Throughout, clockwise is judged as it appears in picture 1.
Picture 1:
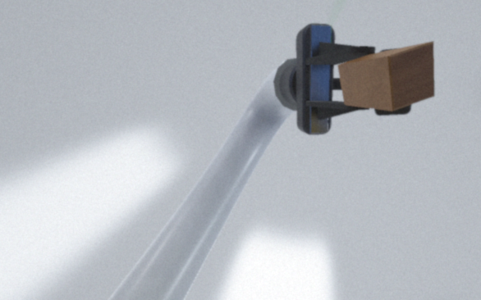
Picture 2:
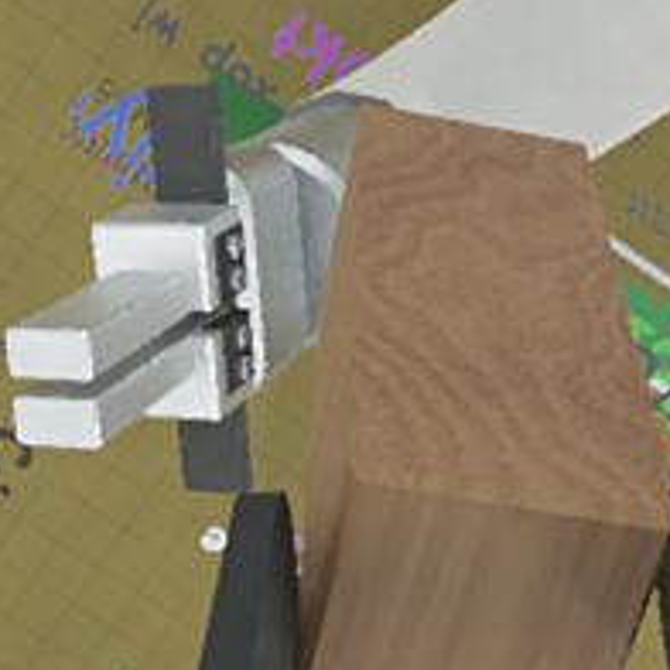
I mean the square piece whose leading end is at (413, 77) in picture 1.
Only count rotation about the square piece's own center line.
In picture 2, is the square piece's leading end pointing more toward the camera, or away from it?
away
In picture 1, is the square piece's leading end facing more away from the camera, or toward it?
toward
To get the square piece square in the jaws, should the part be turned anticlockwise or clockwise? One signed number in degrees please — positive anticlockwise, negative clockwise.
-16
